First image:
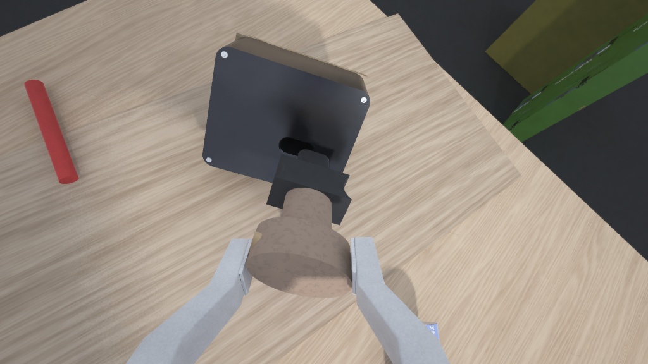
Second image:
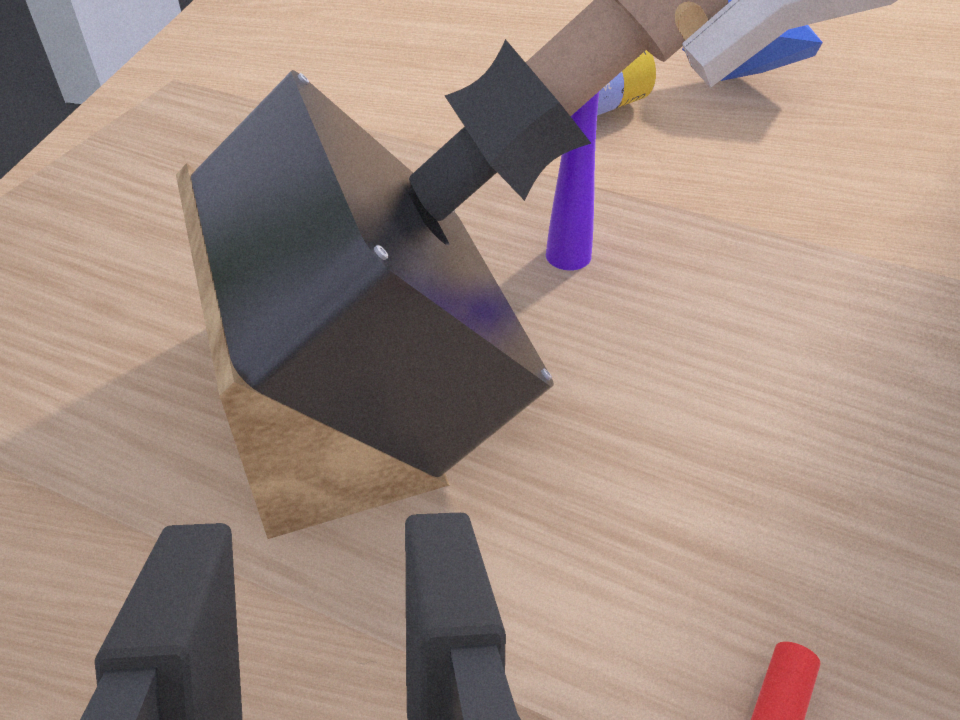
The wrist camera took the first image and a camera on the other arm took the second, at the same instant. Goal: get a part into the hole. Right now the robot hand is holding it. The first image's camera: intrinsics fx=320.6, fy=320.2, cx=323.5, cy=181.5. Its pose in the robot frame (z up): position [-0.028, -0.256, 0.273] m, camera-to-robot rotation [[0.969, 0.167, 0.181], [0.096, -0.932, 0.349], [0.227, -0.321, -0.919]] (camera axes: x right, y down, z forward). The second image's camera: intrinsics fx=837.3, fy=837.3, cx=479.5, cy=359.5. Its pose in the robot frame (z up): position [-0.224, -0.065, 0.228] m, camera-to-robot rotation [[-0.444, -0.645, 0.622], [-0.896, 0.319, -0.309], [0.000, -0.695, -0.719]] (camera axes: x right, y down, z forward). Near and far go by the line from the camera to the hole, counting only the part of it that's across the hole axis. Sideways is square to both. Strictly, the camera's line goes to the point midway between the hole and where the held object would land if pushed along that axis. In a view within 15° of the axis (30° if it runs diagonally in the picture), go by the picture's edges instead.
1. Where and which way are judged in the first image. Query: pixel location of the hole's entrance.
(296, 148)
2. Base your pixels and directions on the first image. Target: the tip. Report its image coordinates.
(313, 158)
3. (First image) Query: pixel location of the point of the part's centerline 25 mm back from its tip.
(311, 175)
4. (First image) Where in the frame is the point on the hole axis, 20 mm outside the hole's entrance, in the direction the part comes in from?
(294, 160)
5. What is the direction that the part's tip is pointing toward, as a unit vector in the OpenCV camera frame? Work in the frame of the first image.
[0.03, -0.53, 0.84]
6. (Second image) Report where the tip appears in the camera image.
(424, 199)
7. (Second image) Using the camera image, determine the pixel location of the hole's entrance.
(428, 218)
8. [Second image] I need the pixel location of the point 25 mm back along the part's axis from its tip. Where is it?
(477, 151)
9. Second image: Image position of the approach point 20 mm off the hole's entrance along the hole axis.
(472, 178)
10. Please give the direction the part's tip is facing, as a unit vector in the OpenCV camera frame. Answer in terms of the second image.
[-0.75, 0.61, 0.24]
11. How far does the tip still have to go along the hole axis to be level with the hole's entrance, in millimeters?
1 mm
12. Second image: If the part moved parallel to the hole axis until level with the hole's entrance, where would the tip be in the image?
(422, 200)
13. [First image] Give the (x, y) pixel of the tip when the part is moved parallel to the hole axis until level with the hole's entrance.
(313, 157)
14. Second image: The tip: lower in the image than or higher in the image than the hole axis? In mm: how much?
6 mm higher
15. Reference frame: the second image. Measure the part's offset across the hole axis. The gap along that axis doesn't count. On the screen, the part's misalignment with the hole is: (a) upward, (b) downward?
(a) upward
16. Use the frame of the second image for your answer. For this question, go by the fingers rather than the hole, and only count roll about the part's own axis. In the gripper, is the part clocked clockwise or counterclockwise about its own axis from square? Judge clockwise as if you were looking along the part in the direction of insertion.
clockwise
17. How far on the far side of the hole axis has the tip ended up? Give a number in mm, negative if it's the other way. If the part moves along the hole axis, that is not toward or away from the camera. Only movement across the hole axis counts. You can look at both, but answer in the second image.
13
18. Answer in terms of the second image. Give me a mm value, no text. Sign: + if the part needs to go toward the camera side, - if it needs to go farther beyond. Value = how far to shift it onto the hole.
13
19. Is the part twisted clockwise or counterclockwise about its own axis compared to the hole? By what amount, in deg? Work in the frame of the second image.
1 deg clockwise
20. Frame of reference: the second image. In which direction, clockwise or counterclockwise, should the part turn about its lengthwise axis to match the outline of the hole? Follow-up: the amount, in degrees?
1 deg counterclockwise
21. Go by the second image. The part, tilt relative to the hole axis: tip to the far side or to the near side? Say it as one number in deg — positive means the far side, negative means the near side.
-1
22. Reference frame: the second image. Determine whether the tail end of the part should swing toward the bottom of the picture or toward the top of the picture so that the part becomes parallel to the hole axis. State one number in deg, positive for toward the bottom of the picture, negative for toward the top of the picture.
-1
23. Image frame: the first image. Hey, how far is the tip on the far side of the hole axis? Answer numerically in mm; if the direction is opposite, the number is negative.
5
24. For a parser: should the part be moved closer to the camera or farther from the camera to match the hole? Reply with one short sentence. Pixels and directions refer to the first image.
It should be moved closer to the camera.
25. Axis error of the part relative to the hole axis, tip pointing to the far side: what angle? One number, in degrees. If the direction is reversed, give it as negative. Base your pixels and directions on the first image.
-1
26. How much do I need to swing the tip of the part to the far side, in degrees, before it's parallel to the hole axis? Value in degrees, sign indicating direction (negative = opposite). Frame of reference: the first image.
1
